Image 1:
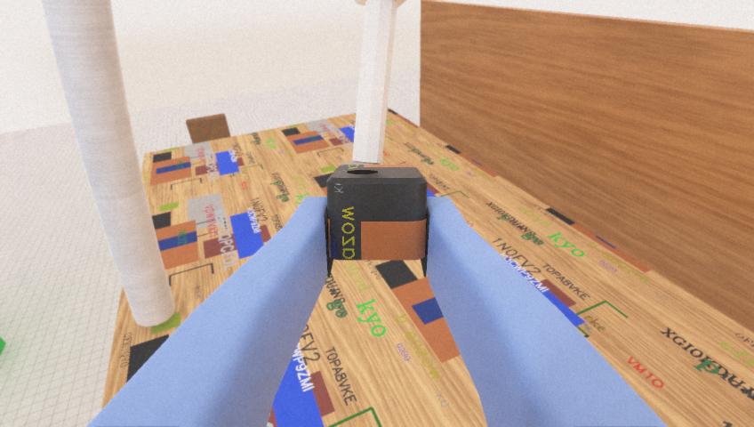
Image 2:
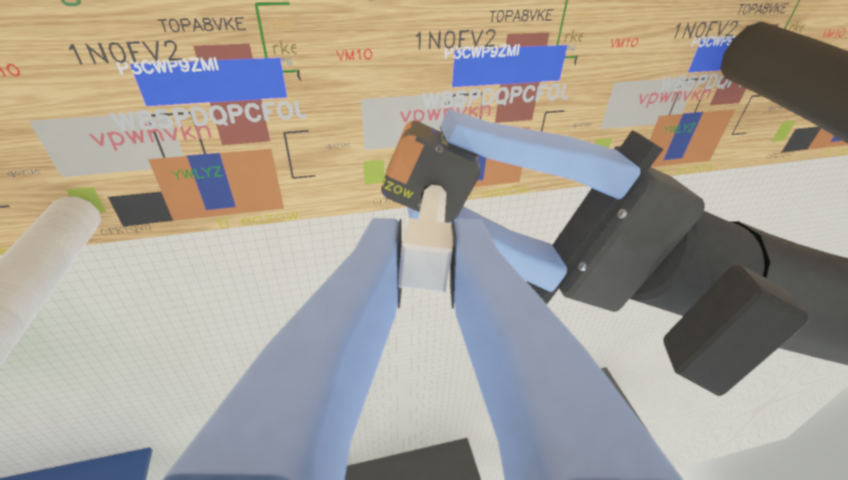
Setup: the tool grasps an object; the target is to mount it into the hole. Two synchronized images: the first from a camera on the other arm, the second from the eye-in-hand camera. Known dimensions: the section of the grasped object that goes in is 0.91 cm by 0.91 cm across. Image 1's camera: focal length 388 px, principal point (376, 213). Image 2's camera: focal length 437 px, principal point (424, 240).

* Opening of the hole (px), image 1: (362, 172)
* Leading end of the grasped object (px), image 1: (366, 163)
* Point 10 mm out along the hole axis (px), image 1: (361, 141)
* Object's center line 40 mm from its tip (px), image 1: (378, 34)
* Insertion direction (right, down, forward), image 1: [0.00, 0.97, 0.24]
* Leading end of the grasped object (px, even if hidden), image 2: (434, 195)
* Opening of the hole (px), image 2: (433, 195)
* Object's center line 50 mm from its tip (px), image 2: (428, 240)
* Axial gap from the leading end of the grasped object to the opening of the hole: 2.9 mm
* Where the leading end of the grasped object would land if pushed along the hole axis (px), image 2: (435, 192)
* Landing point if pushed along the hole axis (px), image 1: (366, 172)
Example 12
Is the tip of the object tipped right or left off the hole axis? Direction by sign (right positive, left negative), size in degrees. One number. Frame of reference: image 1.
-6
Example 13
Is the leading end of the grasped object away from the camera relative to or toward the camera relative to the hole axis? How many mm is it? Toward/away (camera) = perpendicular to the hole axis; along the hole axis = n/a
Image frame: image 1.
Toward, 0.1 mm
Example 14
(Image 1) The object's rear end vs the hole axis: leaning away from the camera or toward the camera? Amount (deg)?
Away, 4°
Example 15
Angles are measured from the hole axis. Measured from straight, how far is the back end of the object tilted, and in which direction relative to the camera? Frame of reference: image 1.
4°, away from the camera
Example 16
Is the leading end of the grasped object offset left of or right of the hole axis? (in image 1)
Right
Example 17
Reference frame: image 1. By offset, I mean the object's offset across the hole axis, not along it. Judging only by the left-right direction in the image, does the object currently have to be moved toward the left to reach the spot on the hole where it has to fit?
Yes
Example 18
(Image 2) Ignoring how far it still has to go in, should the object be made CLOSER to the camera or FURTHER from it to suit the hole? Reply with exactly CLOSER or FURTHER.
FURTHER
